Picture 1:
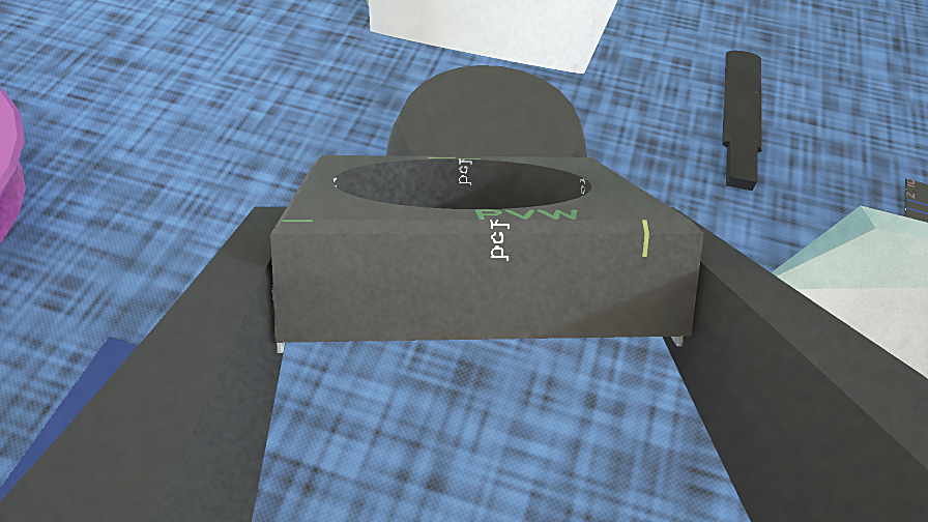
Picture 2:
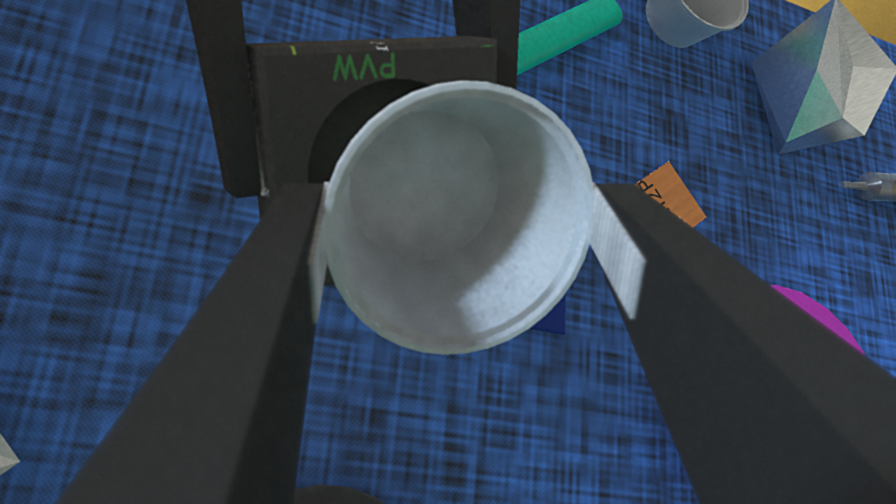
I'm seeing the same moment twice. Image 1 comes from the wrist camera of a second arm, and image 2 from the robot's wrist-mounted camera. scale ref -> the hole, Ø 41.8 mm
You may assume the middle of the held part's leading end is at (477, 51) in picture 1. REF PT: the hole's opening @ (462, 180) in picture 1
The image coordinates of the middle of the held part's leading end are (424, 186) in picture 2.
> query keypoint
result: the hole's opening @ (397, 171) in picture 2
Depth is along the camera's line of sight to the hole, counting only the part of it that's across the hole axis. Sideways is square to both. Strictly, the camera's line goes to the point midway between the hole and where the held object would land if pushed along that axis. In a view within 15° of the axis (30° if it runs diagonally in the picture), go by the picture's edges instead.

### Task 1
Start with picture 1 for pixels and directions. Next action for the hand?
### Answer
Swing the held part's tail end 10 deg left, pivoting on its leading end. Then guide it straight in.
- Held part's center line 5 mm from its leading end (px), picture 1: (484, 18)
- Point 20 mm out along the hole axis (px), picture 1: (465, 52)
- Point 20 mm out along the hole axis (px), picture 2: (432, 192)
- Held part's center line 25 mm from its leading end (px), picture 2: (459, 220)
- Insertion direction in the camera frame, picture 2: [-0.43, -0.31, 0.85]
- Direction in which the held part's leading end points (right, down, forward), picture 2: [-0.27, -0.32, 0.91]
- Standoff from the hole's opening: 20.2 mm
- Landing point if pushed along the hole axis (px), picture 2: (389, 166)
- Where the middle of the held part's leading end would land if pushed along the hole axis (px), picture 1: (474, 181)
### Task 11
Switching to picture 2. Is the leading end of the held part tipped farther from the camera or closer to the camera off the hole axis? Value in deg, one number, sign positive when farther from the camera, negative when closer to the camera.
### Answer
8
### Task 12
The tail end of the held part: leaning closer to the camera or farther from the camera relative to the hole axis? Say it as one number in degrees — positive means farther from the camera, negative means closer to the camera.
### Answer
-8
